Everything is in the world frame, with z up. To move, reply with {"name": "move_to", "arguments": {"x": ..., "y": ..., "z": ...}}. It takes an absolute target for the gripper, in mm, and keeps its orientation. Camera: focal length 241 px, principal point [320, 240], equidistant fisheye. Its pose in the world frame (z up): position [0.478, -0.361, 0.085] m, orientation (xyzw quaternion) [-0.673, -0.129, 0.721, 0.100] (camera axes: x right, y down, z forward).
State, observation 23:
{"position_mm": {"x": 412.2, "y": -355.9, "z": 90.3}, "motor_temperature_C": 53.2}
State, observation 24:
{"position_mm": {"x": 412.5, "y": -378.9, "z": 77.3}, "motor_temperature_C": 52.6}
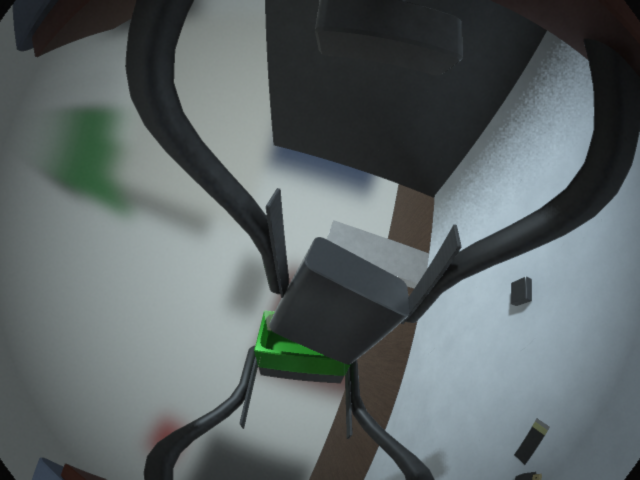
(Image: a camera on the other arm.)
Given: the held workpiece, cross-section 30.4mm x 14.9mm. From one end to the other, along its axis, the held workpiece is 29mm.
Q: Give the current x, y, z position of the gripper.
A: {"x": 412.5, "y": -378.9, "z": 77.3}
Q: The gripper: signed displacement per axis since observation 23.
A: {"x": 0.3, "y": -23.0, "z": -13.0}
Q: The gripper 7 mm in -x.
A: {"name": "move_to", "arguments": {"x": 405.5, "y": -378.9, "z": 77.3}}
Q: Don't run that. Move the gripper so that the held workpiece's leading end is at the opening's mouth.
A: {"name": "move_to", "arguments": {"x": 405.8, "y": -384.3, "z": 80.3}}
